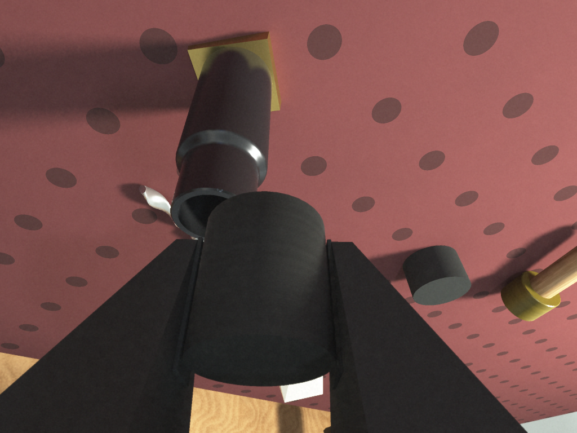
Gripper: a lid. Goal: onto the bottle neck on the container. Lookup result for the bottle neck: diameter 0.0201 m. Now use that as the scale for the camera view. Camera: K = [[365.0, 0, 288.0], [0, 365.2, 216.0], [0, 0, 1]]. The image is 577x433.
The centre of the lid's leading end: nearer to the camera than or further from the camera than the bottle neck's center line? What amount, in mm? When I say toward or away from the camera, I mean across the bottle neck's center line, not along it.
8.7 mm nearer

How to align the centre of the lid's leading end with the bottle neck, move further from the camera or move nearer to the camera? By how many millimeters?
8.7 mm further

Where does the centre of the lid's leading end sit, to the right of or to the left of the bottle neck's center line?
right

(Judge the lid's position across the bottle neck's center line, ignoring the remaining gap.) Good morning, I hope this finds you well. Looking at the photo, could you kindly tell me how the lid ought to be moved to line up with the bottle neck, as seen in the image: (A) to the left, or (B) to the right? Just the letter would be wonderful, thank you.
A

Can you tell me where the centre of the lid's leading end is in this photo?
[266, 230]

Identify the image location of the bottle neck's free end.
[212, 218]

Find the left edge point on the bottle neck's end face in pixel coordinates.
[171, 213]

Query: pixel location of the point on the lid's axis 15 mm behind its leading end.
[262, 295]

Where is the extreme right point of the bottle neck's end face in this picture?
[253, 223]

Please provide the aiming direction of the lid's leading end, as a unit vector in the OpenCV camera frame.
[0.00, -0.76, 0.65]

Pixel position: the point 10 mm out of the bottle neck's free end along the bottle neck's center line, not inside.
[206, 253]

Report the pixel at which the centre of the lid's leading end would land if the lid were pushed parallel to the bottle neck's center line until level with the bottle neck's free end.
[267, 200]

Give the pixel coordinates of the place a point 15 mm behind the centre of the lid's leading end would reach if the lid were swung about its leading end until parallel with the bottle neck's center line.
[262, 295]
